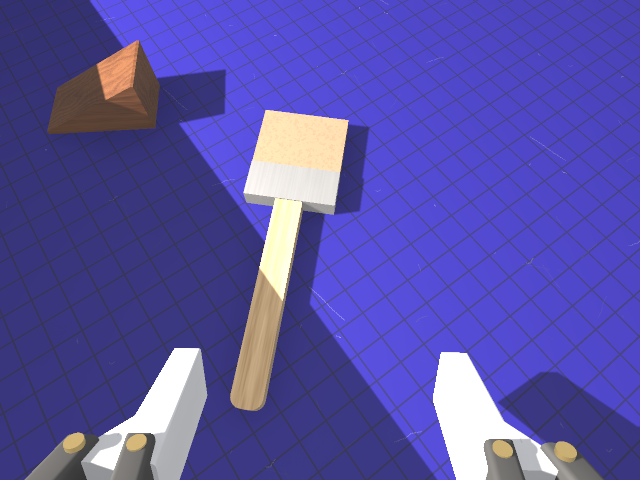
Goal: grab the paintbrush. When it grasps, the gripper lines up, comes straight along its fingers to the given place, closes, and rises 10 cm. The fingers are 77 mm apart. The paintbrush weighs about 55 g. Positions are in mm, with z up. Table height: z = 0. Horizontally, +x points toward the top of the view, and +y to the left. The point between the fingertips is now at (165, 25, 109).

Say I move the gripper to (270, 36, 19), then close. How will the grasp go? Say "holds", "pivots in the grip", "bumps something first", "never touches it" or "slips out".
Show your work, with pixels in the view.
Open fingertips: (240, 215) and (363, 217)
Their height above the table: 19 mm
Way in: clear.
The fingers overlap it by 2 mm from their tips.
Width at the pads: 17 mm
Once gripped, the pads press on it head-on.
Weight: about 55 g
Center of mass: (288, 206)
The pads can hold that.
Answer: holds
